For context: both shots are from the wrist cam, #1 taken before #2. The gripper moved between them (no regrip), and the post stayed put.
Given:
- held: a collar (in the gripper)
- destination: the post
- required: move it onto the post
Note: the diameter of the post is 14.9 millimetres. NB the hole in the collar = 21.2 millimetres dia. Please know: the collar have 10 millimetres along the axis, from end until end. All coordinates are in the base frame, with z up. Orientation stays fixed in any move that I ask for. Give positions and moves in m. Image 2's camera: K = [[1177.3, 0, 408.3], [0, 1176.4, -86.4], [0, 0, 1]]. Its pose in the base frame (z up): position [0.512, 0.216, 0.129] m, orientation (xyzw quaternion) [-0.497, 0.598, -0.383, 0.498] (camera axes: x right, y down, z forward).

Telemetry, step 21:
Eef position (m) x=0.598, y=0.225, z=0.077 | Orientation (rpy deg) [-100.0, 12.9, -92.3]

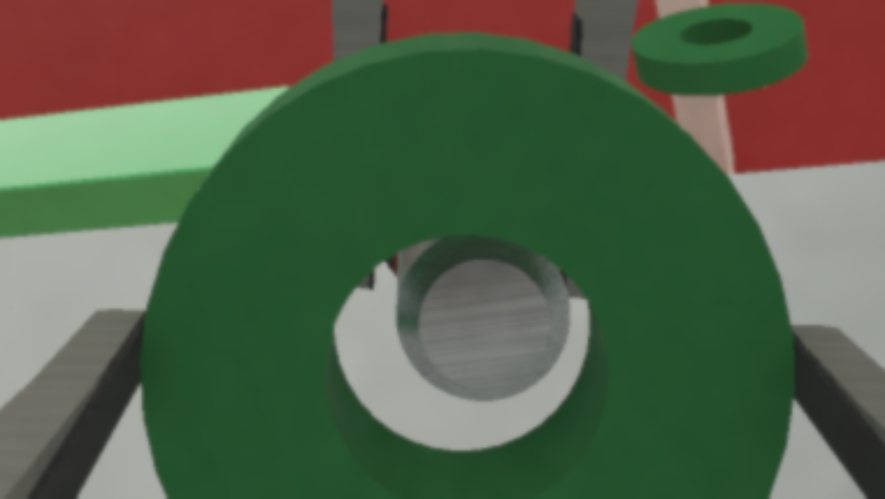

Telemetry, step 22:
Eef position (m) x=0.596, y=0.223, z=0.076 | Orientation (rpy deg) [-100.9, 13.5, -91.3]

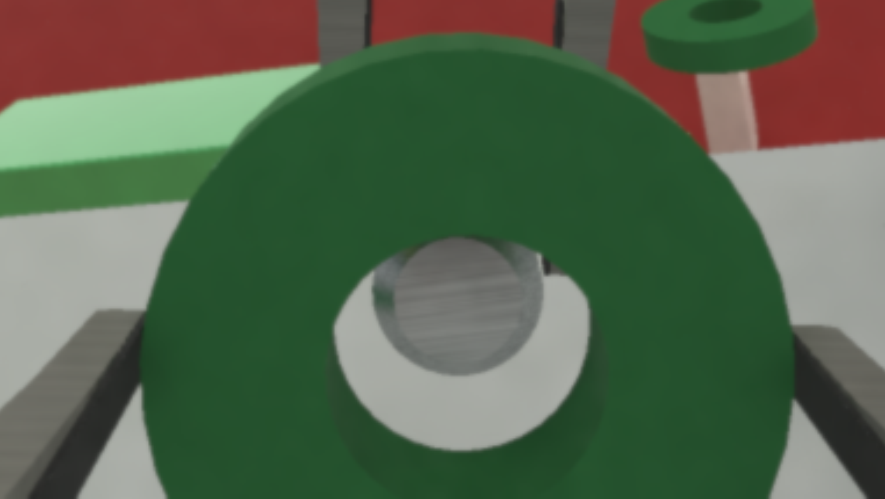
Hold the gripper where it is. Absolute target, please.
x=0.596, y=0.223, z=0.076
